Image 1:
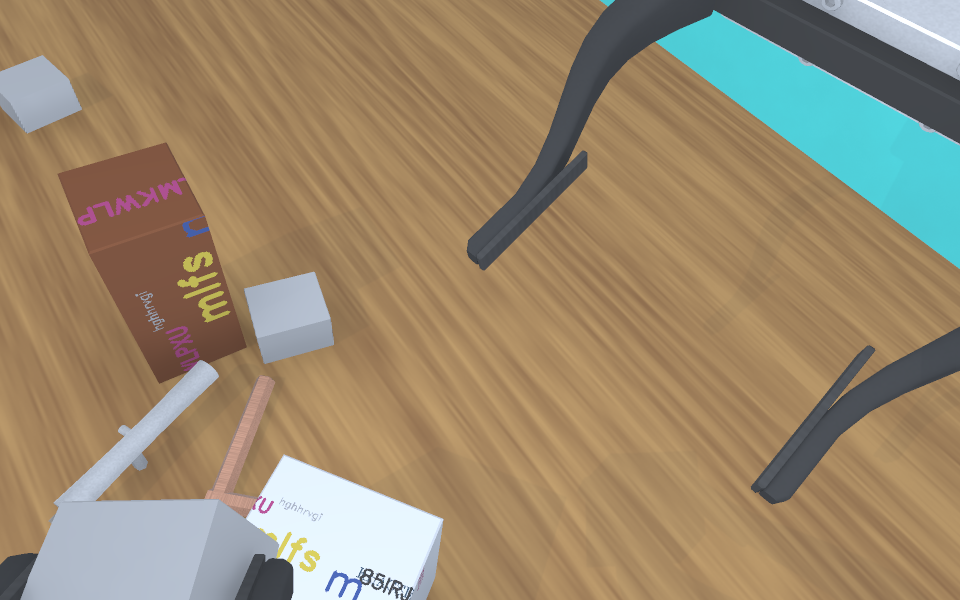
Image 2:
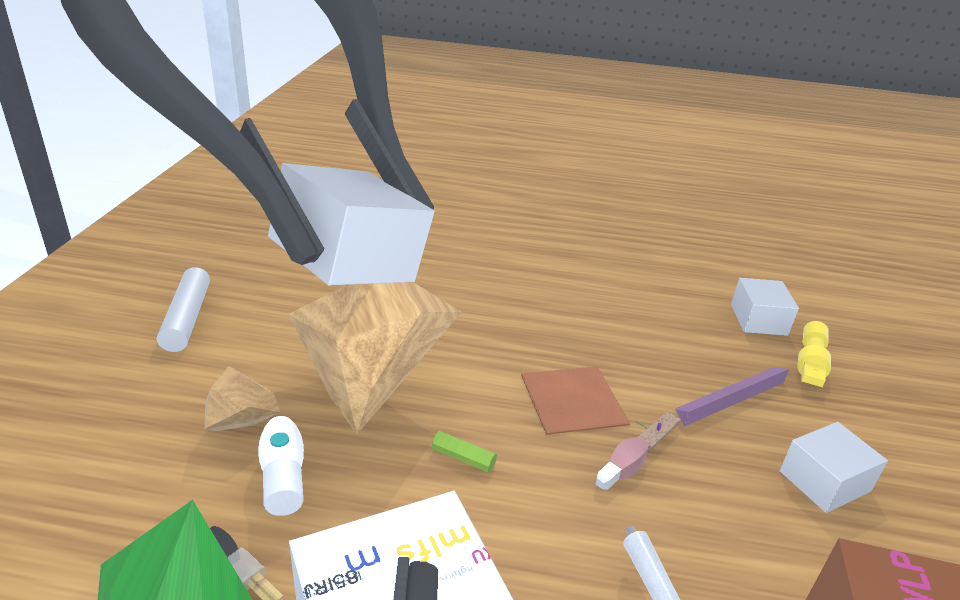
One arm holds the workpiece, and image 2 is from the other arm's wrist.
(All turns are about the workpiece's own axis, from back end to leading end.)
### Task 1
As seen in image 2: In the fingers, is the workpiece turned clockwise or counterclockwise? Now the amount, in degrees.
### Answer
Clockwise, 16°

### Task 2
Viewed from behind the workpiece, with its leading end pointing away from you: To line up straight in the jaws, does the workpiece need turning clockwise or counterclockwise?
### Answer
Clockwise
